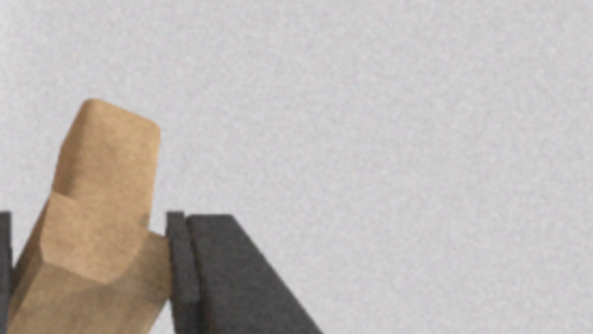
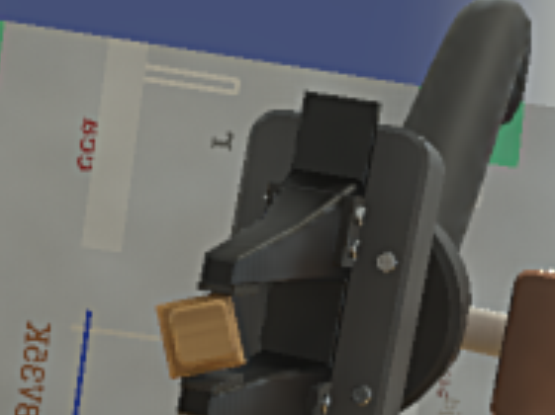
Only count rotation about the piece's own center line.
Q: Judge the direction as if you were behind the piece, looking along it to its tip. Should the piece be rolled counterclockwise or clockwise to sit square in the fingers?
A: counterclockwise

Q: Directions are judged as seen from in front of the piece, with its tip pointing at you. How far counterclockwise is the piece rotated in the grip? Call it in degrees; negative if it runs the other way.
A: 22

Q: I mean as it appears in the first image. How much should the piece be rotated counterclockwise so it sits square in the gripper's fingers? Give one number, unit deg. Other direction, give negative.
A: 22

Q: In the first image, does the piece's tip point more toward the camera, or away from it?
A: away
